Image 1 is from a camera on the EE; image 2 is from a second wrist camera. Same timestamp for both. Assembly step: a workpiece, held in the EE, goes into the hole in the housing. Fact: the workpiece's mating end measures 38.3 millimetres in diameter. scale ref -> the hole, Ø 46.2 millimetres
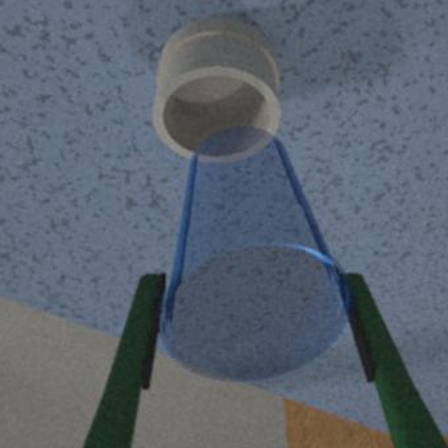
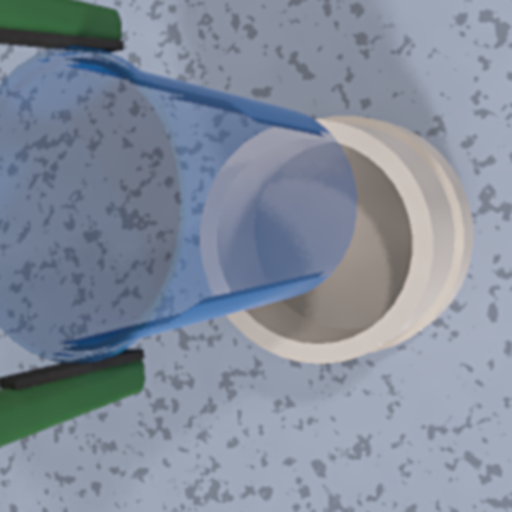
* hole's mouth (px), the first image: (217, 118)
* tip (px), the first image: (239, 169)
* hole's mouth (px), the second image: (310, 241)
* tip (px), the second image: (272, 203)
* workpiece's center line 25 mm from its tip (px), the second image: (197, 203)
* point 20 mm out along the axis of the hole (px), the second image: (279, 247)
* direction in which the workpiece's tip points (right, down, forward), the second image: [0.61, 0.03, 0.80]
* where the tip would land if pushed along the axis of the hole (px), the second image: (313, 199)
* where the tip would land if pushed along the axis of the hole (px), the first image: (238, 122)
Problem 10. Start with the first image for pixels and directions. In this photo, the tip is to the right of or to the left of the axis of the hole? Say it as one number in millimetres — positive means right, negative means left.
9.3
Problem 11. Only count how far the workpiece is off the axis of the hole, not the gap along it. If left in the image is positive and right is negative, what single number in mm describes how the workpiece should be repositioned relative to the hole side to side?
+9.3 mm
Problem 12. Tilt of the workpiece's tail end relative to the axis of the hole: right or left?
right
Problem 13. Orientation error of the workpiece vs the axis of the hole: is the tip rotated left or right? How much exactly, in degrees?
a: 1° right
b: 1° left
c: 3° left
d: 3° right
c
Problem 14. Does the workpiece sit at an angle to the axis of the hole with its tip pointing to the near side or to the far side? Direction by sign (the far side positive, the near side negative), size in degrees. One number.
12
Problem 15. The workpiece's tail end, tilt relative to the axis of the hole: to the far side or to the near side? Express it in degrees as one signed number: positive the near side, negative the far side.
12
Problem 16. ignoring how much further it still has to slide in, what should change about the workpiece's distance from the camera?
make it closer
